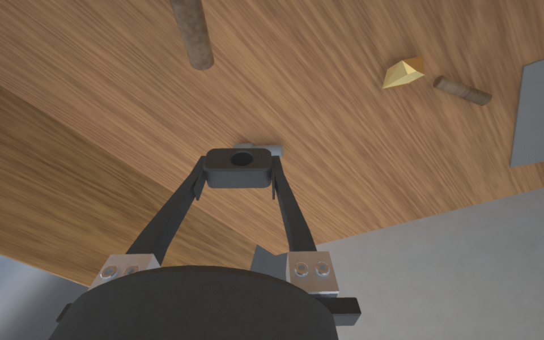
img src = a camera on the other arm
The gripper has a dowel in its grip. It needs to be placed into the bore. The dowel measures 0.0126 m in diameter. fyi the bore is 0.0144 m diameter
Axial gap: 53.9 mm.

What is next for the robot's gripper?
Swing the dowel's back end 3° to the right and 21° further from the camera, pivoting on its tip. Move the dowel 14.2 mm to the right and 15.4 mm nearer to the camera. Then guide it straight in.
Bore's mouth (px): (241, 157)
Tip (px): (202, 63)
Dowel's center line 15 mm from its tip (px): (194, 34)
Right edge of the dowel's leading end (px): (212, 62)
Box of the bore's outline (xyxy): [230, 151, 252, 165]
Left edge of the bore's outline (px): (230, 159)
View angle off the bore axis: 51°
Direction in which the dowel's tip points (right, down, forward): [-0.05, 0.42, 0.91]
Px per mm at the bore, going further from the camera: 1.0
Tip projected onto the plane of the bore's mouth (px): (218, 146)
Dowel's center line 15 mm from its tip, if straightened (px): (196, 29)
